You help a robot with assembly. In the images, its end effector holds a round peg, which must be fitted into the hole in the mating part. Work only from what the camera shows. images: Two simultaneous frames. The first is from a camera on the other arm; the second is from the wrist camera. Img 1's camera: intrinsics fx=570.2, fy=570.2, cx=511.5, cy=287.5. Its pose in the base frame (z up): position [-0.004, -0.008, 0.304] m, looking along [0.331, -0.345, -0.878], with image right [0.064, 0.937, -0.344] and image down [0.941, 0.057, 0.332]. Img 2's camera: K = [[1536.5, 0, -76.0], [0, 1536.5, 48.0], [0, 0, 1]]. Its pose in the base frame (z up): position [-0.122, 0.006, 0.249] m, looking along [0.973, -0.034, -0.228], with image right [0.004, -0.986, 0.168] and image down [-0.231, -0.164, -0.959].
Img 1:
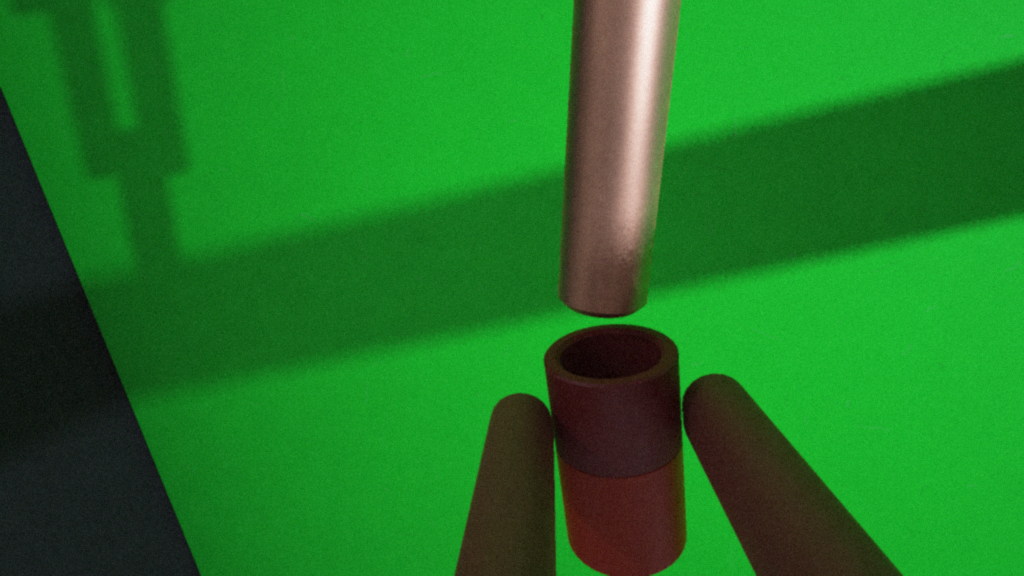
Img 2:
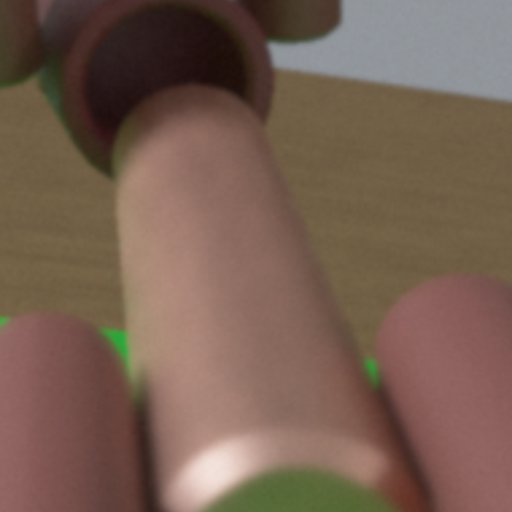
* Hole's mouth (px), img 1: (609, 351)
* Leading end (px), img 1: (601, 303)
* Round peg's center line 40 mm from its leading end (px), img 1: (620, 77)
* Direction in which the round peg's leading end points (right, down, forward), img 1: [-0.02, 0.94, 0.35]
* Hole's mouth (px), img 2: (168, 88)
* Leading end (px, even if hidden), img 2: (190, 156)
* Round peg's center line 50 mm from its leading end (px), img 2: (240, 352)
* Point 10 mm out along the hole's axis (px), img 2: (189, 110)
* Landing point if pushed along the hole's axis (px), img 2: (175, 139)
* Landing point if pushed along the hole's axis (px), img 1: (604, 337)
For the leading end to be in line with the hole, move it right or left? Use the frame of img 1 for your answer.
Right
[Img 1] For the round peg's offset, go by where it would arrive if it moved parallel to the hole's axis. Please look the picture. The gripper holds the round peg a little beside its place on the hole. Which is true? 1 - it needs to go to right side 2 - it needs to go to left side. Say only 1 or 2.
1
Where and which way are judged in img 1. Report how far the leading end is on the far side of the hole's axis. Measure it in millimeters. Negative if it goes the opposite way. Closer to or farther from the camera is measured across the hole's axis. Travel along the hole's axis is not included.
+6
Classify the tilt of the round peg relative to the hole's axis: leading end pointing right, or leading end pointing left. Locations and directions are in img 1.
Left
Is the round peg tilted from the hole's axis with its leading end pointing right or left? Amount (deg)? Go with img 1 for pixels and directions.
Left, 9°
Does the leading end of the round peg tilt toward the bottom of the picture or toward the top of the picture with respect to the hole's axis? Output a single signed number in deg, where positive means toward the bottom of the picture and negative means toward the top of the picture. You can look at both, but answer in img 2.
-1
